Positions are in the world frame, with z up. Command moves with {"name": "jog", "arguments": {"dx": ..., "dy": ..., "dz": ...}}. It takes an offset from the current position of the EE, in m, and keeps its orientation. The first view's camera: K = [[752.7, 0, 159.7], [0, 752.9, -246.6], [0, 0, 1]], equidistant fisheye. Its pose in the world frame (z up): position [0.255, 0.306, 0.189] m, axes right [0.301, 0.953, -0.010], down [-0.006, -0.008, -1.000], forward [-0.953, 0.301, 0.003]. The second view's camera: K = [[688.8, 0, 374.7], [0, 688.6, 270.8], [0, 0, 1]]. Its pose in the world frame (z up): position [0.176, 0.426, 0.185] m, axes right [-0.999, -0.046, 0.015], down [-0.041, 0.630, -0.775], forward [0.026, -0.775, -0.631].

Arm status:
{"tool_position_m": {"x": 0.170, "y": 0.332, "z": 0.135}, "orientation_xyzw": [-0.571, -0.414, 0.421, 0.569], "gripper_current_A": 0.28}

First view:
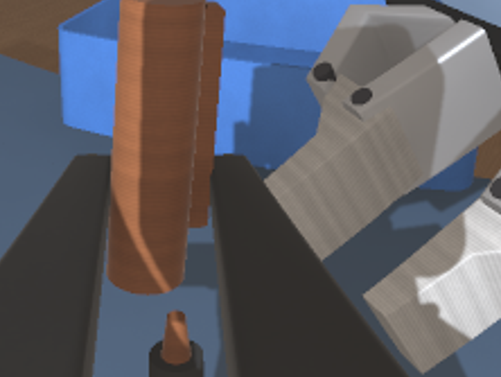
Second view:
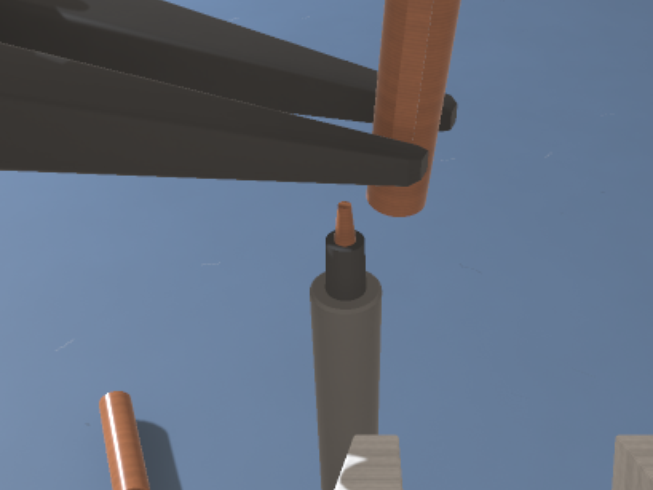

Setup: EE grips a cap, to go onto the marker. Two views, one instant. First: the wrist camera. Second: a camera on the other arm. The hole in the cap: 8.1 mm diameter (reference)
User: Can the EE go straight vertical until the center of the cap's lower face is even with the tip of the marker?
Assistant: {"name": "jog", "arguments": {"dx": 0.000, "dy": 0.000, "dz": -0.001}}
